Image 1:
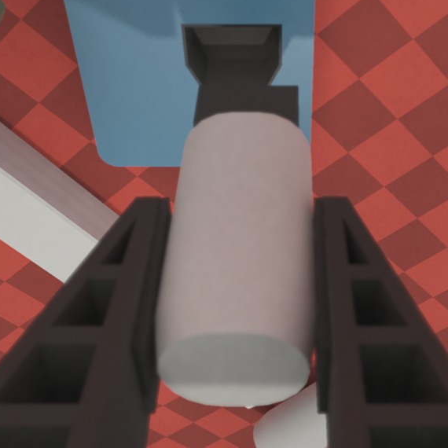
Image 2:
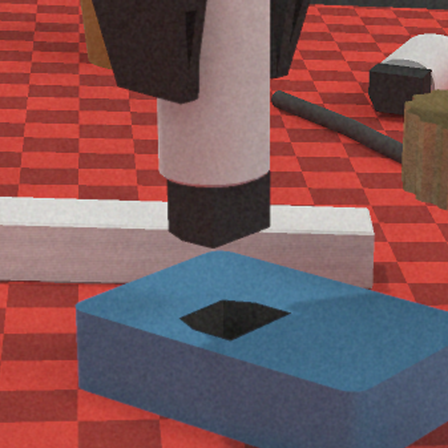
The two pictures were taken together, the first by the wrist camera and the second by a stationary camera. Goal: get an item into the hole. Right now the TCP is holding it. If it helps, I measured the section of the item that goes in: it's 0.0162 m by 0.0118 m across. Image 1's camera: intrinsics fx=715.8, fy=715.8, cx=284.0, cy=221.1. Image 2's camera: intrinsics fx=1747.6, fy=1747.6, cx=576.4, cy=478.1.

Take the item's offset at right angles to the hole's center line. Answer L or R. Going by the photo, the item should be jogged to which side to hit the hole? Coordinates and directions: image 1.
L
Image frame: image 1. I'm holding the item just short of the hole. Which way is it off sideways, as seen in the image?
Right.
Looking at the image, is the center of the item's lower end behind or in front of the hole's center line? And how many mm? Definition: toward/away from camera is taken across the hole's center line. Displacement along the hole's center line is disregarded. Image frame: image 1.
behind, 0.2 mm
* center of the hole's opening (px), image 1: [233, 58]
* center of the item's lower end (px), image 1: [249, 114]
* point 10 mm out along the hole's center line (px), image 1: [230, 87]
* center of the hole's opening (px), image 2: [231, 317]
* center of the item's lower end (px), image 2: [215, 231]
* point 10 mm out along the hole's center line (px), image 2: [231, 265]
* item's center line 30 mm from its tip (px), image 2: [213, 61]
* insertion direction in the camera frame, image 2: [-0.09, 0.90, 0.43]
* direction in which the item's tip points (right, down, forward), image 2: [-0.07, 0.90, 0.43]
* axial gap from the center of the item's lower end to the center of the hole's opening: 17.2 mm
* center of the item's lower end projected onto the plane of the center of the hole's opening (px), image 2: [215, 322]
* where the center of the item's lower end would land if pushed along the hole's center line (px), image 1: [253, 61]
